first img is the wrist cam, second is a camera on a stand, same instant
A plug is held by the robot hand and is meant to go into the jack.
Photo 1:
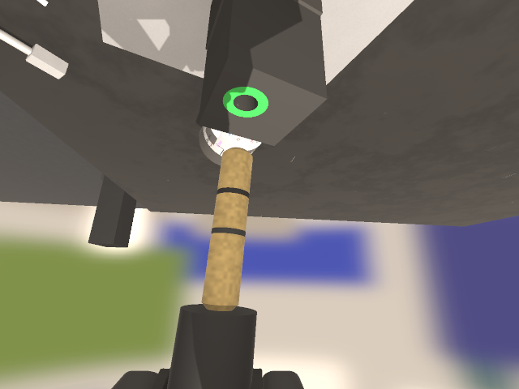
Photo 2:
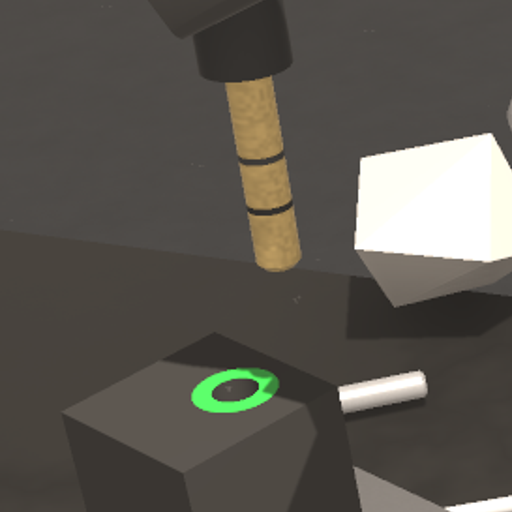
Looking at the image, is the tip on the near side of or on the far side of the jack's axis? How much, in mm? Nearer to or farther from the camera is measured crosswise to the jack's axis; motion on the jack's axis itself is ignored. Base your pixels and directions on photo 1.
near side, 11 mm
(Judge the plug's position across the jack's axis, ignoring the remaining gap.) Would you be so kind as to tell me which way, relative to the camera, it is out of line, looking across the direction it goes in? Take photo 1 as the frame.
Toward the camera
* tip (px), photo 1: [238, 152]
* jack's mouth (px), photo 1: [245, 103]
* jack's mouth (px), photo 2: [235, 390]
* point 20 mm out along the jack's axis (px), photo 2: [209, 270]
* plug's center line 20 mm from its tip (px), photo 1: [226, 249]
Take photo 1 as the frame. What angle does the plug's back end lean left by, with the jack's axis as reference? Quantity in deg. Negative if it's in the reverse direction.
3.2
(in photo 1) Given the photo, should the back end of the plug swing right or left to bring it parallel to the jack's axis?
right
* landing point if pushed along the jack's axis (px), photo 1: [242, 71]
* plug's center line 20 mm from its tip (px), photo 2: [257, 133]
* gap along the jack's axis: 22 mm
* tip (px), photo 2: [279, 265]
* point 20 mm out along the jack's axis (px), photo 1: [242, 168]
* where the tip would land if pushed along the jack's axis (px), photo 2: [306, 395]
